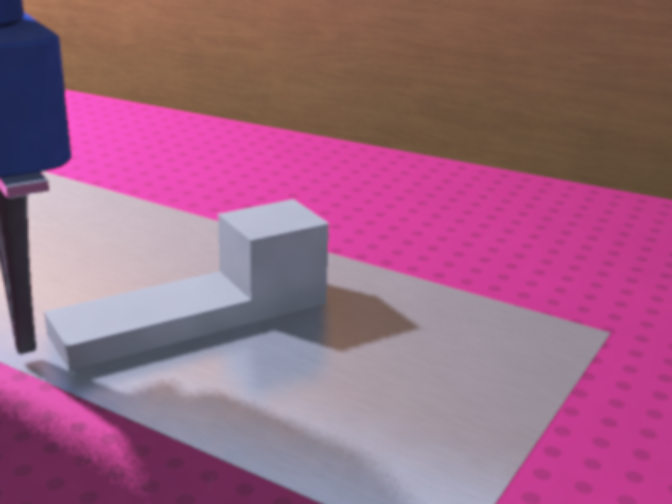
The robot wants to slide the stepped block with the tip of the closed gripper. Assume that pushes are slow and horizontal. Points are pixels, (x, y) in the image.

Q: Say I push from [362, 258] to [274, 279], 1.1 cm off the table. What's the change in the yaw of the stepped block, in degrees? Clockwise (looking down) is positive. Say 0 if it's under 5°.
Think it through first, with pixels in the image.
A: In the image, it goes mostly left.
The center of mass is at [227, 280]. Projected to the push's height, it's at [228, 293].
The push's line passes through the center of mass.
Pushing left, through the center of mass, slides it with almost no turn.
Answer: 0
